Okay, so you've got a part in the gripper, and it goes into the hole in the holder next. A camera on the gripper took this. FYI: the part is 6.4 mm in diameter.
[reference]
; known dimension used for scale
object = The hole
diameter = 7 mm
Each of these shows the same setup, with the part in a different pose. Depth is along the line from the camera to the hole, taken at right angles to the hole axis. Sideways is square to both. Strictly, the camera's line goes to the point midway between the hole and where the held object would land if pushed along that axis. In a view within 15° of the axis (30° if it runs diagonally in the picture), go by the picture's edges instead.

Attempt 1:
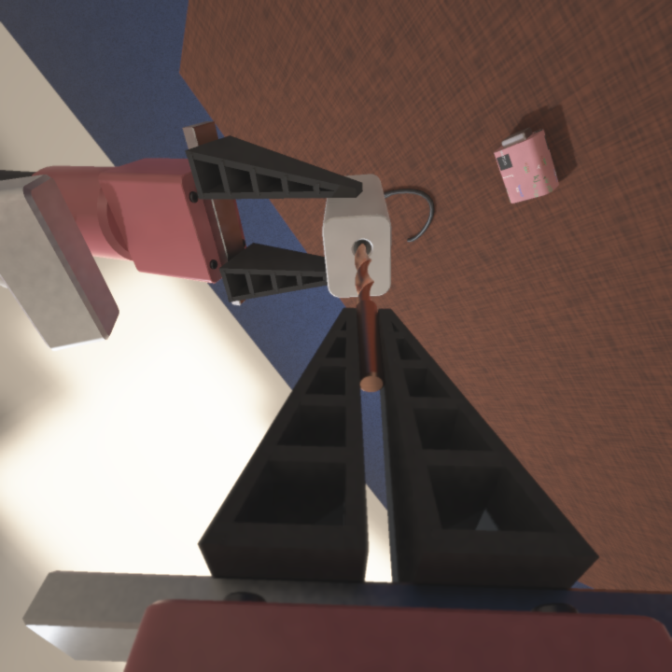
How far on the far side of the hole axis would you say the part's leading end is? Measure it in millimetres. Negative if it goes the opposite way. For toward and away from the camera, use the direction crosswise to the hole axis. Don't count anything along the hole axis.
0.0
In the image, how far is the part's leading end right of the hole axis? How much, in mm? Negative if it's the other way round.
0.0
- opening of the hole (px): [362, 248]
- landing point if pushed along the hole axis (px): [362, 248]
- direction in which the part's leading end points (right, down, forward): [0.03, -0.60, 0.80]

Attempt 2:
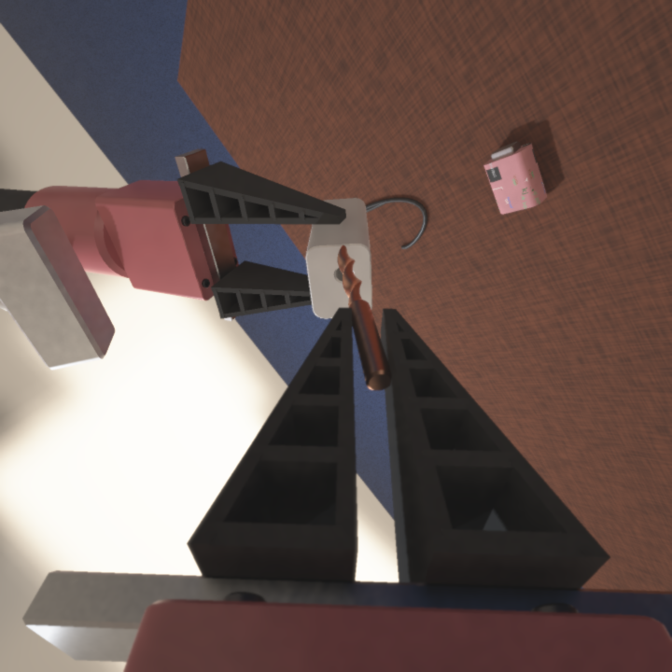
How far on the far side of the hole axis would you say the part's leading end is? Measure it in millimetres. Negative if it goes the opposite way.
-11.3
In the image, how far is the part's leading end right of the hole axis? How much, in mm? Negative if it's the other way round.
-0.3
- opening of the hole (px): [344, 274]
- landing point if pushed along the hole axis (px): [343, 248]
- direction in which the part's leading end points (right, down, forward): [-0.10, -0.59, 0.80]

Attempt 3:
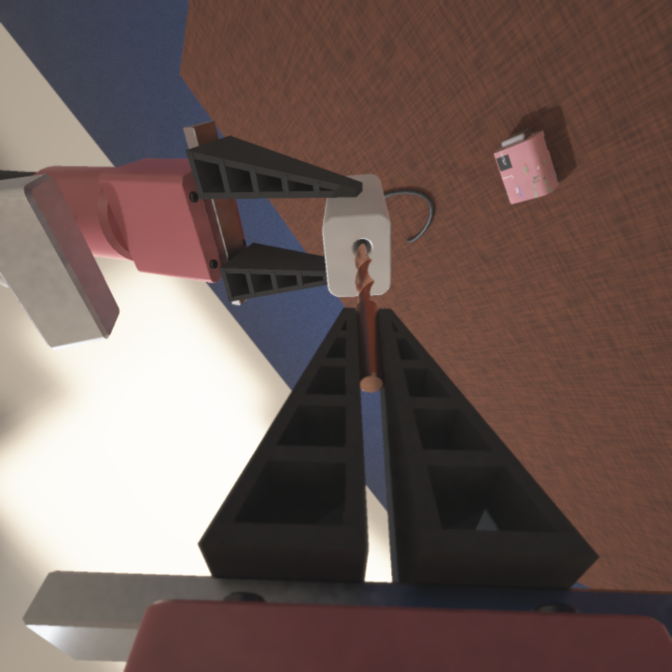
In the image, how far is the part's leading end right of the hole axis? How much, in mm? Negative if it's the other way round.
+0.2
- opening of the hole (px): [362, 248]
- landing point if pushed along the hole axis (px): [362, 248]
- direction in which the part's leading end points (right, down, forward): [0.03, -0.60, 0.80]

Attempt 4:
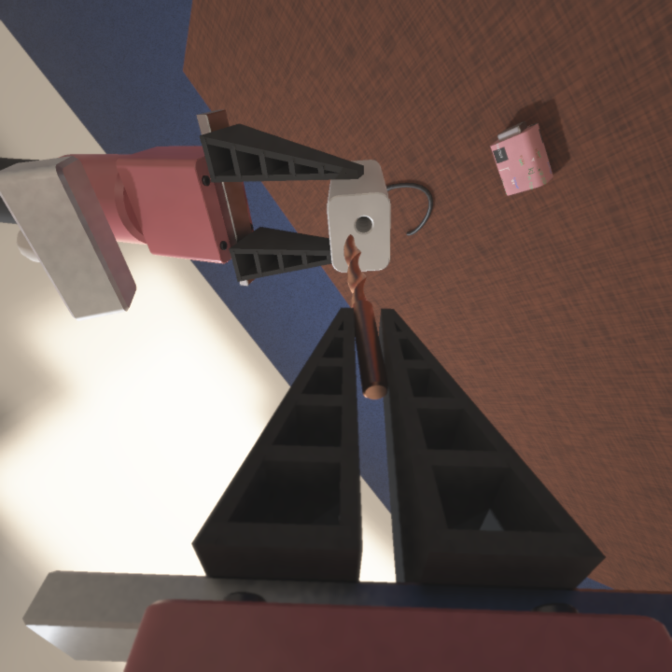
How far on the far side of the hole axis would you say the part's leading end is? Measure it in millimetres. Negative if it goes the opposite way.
-1.7
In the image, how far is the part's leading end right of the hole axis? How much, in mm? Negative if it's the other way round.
-5.4
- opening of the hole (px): [363, 225]
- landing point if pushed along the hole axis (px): [350, 222]
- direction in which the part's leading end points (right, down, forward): [-0.05, -0.67, 0.74]

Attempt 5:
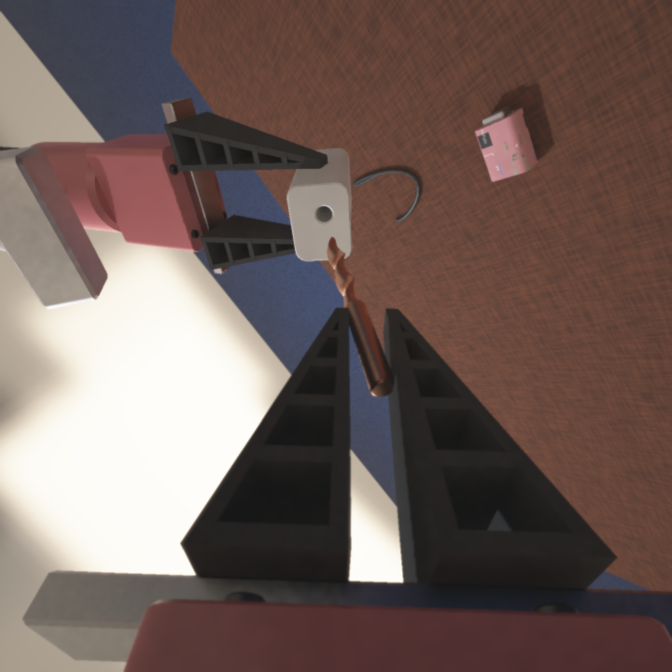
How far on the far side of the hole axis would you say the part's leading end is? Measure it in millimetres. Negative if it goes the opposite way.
+0.5
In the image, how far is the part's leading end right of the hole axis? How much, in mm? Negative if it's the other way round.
+4.6
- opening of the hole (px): [324, 214]
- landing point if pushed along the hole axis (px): [334, 217]
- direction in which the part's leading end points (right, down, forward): [-0.17, -0.65, 0.74]

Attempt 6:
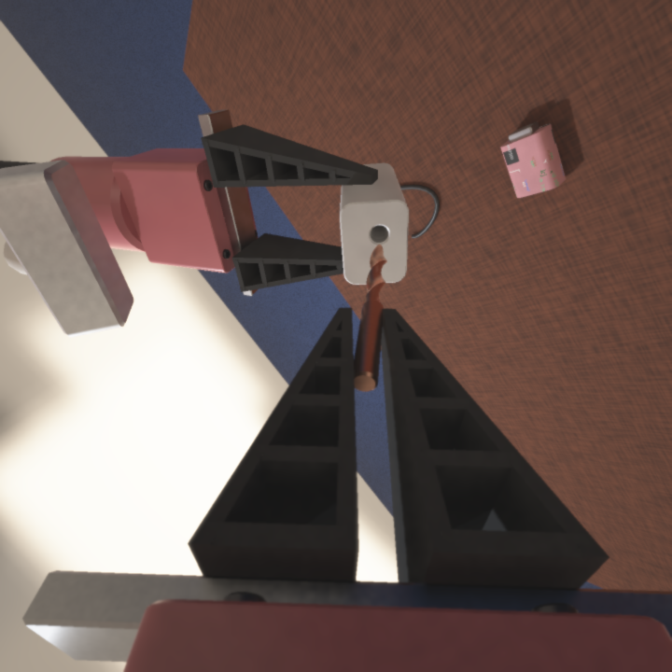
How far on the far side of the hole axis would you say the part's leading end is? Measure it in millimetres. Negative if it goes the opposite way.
+4.1
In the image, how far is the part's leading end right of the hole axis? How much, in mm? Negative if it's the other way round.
-0.9
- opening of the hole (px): [379, 234]
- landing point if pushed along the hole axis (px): [378, 245]
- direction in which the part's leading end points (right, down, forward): [0.14, -0.59, 0.79]

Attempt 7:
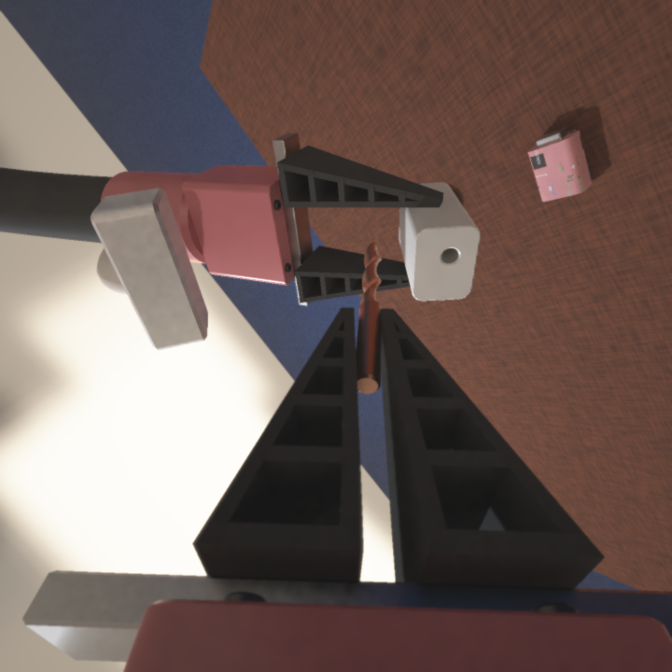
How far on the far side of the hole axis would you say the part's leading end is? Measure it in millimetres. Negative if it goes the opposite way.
-19.9
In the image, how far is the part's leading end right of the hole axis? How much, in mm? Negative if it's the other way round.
-27.3
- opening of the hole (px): [450, 256]
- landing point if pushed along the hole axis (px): [371, 236]
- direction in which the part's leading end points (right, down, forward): [0.10, -0.62, 0.78]

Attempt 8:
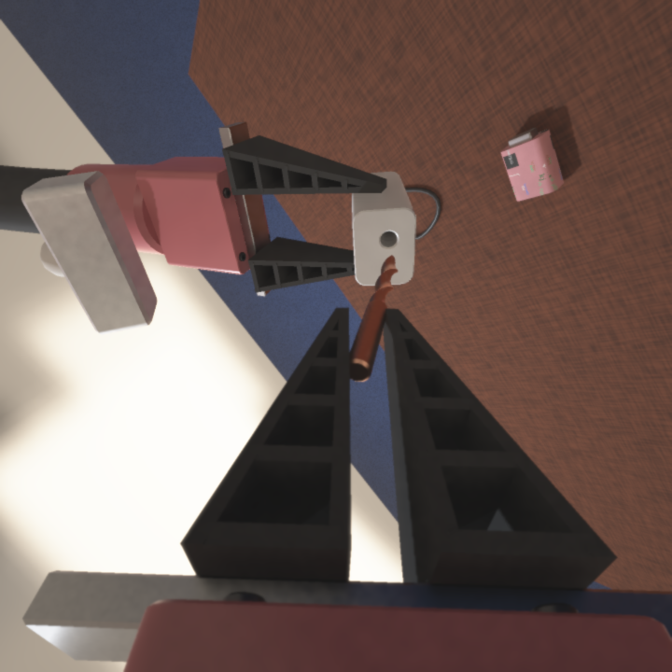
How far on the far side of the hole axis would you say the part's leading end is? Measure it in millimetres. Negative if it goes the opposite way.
+2.0
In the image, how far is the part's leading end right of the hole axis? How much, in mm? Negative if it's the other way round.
-0.7
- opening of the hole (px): [388, 239]
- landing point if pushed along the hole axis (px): [388, 244]
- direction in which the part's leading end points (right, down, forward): [0.23, -0.50, 0.83]
